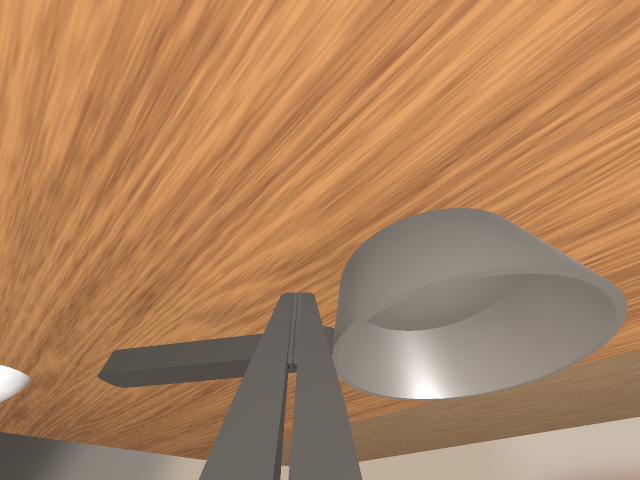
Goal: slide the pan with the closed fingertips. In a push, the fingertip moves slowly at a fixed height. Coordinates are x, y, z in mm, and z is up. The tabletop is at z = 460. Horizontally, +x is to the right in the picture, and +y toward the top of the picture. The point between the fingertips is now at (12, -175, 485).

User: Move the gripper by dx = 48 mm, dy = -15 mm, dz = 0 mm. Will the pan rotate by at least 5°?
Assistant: No

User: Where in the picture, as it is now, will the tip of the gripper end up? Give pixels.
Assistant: (385, 311)

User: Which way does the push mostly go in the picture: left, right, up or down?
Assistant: right

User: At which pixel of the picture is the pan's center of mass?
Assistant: (417, 308)

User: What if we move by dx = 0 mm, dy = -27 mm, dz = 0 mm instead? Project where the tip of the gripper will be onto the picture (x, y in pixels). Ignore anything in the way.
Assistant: (300, 323)
